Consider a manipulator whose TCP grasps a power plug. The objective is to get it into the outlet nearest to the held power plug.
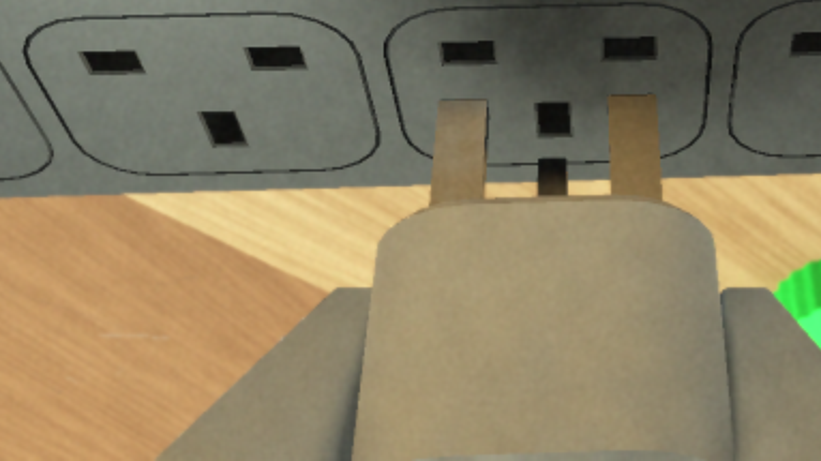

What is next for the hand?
It's lined up and straight, so guide it straight in.
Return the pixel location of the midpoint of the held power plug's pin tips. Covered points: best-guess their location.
[551, 142]
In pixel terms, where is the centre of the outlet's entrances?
[551, 91]
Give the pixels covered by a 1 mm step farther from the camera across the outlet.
4.0
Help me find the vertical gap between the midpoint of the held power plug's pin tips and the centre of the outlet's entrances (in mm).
8.4 mm
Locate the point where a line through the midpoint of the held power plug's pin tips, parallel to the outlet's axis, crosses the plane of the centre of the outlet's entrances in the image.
[551, 90]
